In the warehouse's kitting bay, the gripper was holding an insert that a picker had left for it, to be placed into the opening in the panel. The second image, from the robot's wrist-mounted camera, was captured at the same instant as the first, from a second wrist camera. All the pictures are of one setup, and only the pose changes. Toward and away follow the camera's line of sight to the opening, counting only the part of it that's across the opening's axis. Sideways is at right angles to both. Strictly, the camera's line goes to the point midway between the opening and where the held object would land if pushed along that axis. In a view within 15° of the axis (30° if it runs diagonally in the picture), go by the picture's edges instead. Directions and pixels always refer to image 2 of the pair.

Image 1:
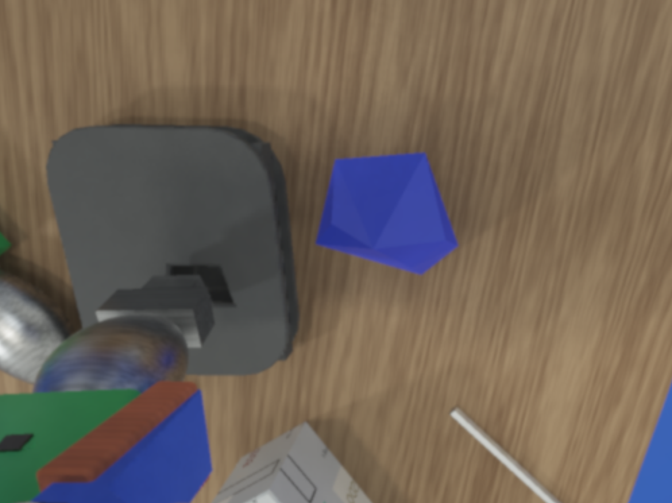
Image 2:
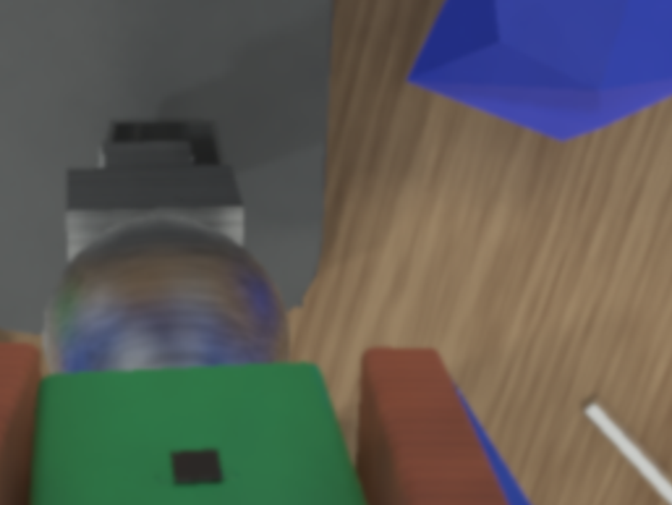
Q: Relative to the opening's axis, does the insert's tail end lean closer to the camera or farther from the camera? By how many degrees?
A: farther, 5°
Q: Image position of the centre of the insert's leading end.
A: (145, 170)
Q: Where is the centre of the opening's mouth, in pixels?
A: (163, 162)
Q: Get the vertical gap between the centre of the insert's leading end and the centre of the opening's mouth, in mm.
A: 4.5 mm

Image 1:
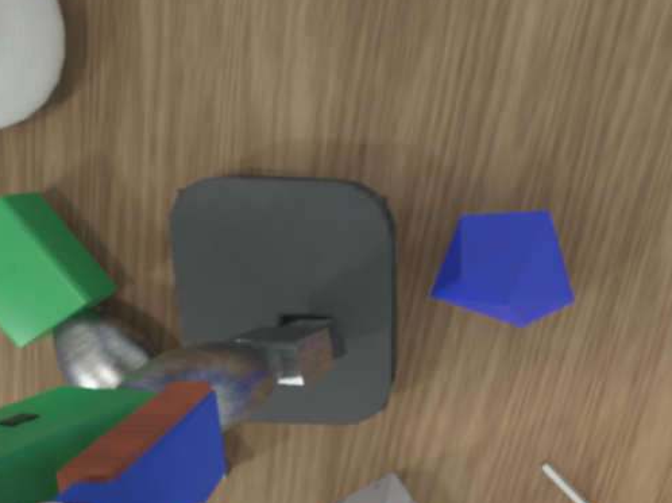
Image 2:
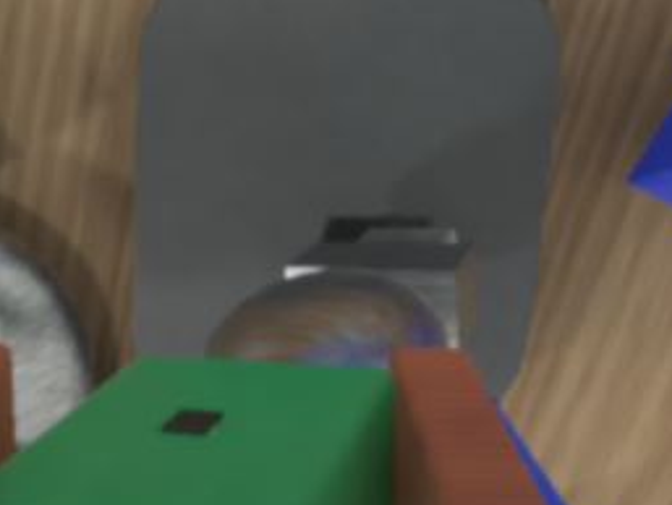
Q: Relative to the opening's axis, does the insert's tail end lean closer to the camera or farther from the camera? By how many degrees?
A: closer, 10°
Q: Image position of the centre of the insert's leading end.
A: (414, 258)
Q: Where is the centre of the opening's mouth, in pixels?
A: (376, 257)
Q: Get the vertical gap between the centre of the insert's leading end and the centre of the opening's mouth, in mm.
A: 2.5 mm

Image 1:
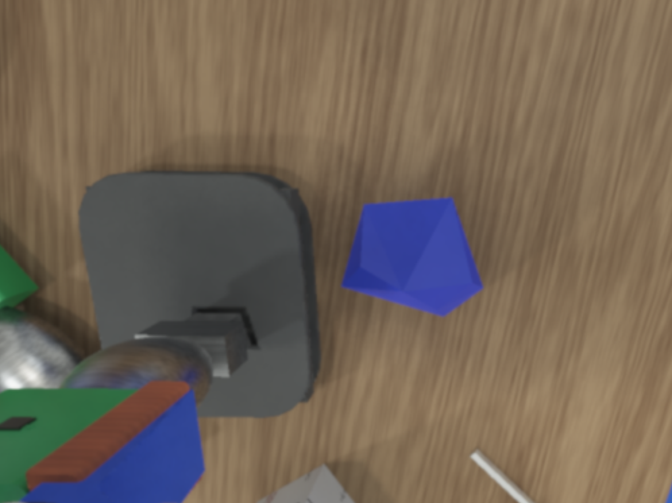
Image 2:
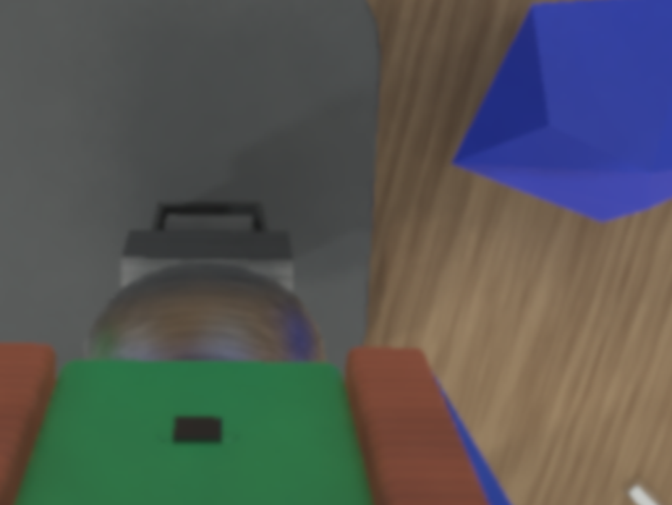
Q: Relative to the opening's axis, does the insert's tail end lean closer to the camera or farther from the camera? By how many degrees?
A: 0°
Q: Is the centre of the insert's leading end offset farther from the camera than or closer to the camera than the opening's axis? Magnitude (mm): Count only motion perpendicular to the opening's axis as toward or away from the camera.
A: 0.0 mm
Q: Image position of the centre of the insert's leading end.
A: (209, 244)
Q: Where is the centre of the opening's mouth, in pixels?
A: (209, 243)
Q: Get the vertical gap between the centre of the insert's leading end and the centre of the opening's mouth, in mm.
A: 0.4 mm

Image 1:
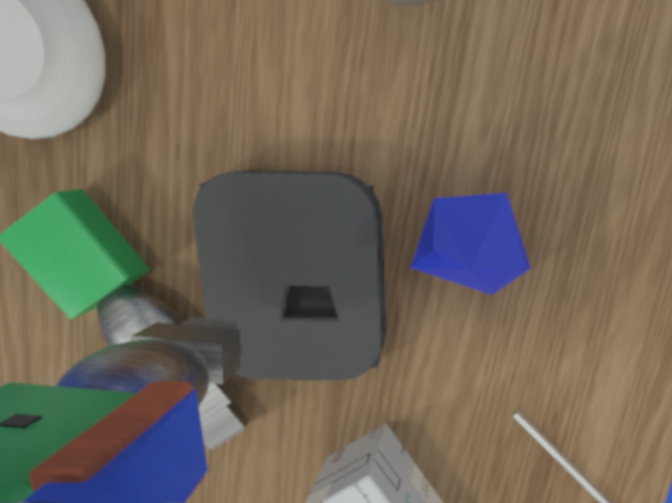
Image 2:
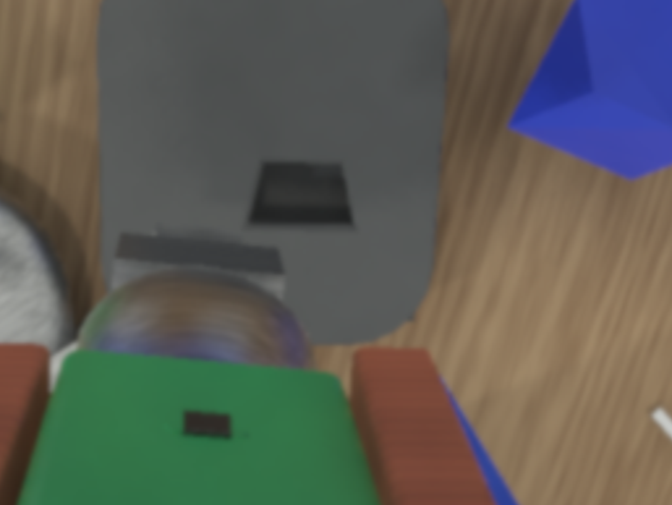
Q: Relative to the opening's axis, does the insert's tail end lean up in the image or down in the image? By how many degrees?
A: up, 2°
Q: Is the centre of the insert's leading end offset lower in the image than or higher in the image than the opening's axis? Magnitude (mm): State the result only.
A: lower, 0.4 mm
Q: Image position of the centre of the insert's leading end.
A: (195, 255)
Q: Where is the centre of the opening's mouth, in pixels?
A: (302, 195)
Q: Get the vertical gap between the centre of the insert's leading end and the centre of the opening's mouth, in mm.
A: 29.7 mm

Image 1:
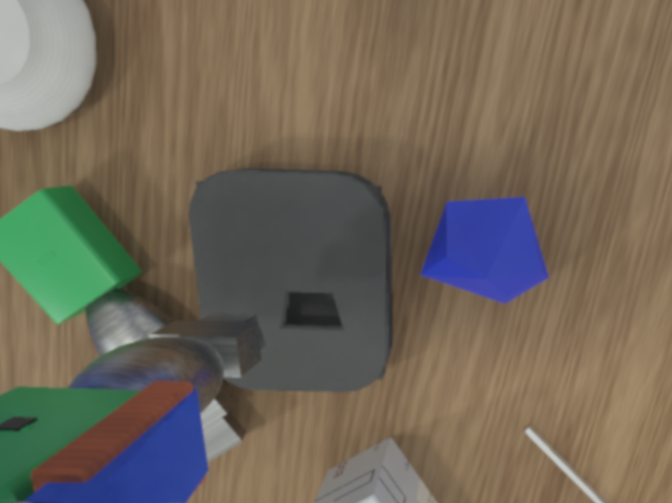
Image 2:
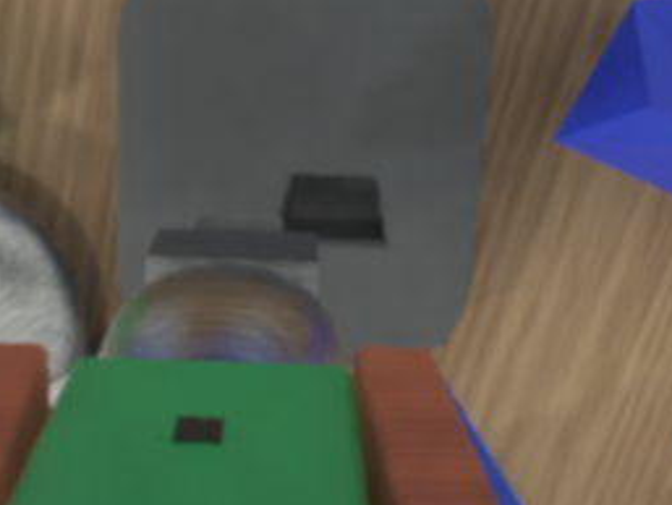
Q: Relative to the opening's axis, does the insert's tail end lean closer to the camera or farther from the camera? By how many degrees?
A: closer, 1°
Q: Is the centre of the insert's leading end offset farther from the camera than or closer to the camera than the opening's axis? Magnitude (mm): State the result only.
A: closer, 3.0 mm
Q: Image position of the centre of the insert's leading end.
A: (240, 244)
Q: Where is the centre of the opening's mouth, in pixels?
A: (332, 209)
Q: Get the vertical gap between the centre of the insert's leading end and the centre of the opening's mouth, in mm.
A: 18.6 mm

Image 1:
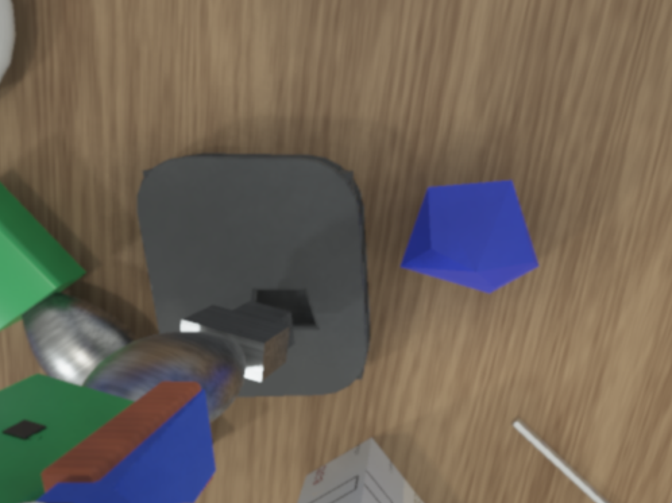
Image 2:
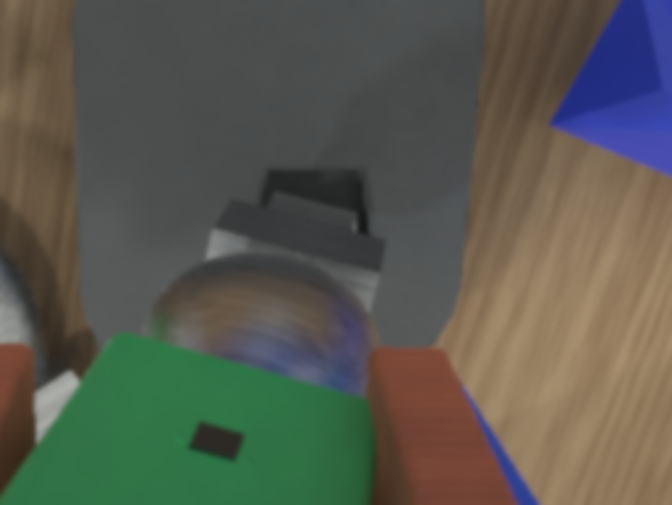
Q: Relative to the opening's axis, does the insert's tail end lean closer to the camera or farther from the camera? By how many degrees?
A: closer, 7°
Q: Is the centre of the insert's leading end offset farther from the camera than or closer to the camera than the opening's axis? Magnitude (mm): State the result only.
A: farther, 0.3 mm
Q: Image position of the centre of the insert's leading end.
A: (308, 229)
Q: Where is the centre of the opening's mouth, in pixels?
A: (314, 207)
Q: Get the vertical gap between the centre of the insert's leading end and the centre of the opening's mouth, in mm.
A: 5.9 mm
